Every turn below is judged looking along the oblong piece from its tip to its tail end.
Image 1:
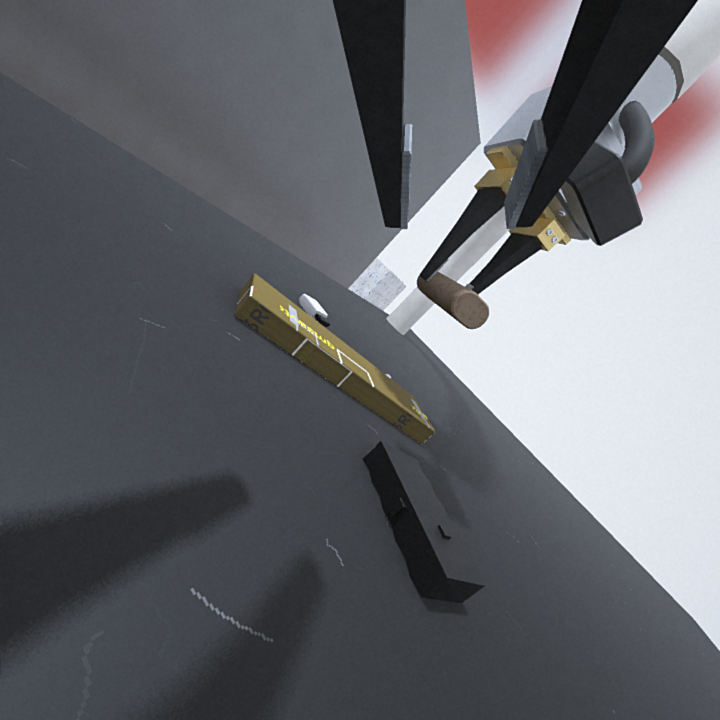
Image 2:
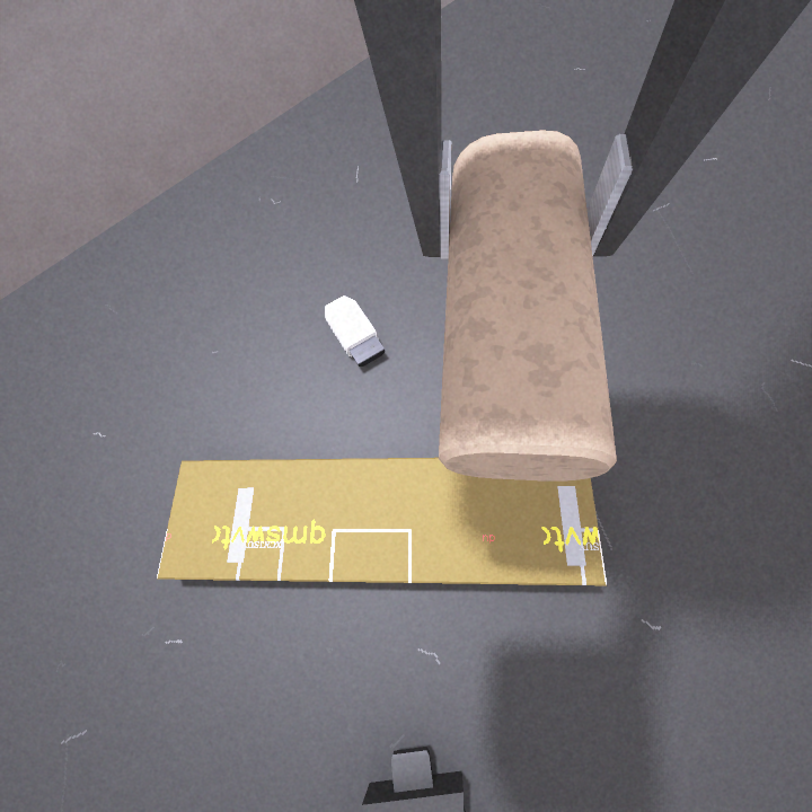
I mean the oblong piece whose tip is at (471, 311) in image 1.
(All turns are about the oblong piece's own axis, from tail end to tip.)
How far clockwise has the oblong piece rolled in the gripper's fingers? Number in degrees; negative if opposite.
-2
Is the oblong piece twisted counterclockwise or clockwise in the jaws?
counterclockwise
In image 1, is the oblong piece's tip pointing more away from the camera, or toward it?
toward
